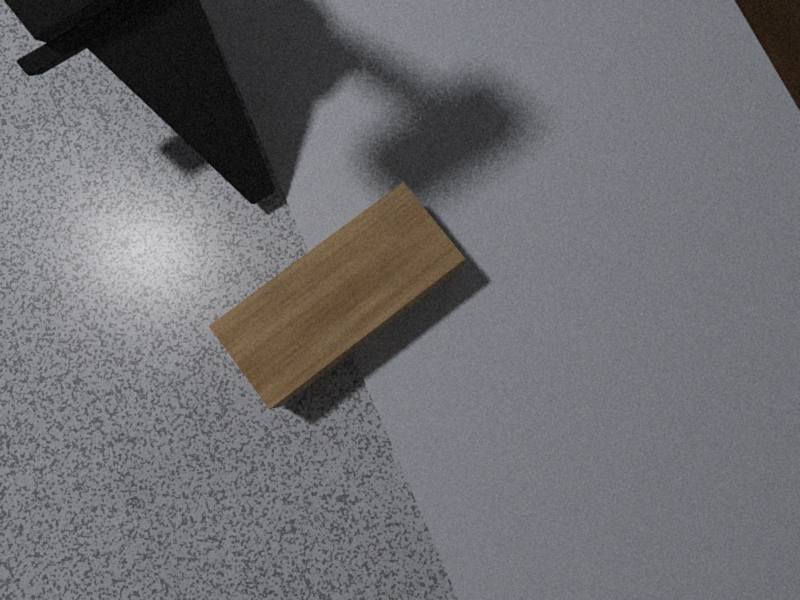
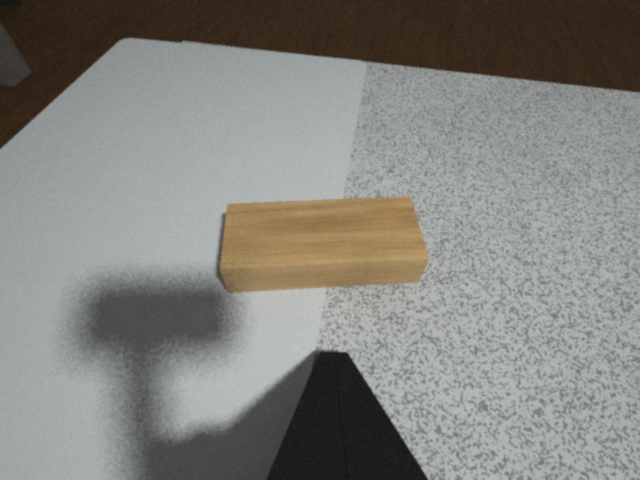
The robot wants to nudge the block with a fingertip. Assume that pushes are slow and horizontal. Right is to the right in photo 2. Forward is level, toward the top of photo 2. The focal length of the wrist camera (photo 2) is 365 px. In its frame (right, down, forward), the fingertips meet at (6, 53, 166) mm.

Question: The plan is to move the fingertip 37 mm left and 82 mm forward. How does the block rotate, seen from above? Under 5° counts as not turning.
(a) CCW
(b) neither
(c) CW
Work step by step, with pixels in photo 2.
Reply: The push goes from (333, 356) to (266, 218).
In photo 2, it goes mostly up.
The center of mass is at (322, 242). Projected to the push's height, it's at (322, 249).
The push's line passes left of the center of mass.
Pushing up, left of the center of mass, turns it clockwise.
Answer: c

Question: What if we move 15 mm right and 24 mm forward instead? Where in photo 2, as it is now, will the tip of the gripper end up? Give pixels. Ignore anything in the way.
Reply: (362, 309)

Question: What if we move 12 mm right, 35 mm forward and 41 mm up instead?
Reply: (363, 240)

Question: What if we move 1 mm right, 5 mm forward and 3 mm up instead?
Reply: (334, 343)

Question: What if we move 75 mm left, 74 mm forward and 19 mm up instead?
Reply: (191, 207)
